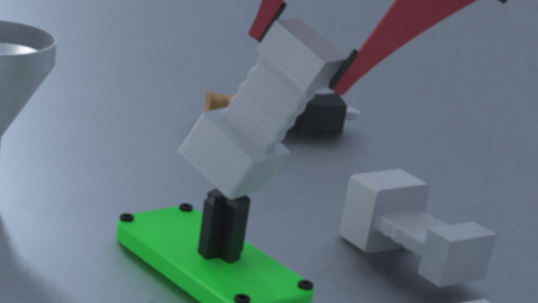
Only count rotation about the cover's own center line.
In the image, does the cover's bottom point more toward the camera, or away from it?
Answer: away
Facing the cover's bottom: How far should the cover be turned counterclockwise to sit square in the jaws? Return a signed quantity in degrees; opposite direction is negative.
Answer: -22.0
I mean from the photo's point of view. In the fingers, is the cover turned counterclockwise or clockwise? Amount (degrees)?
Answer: clockwise, 22.0 degrees
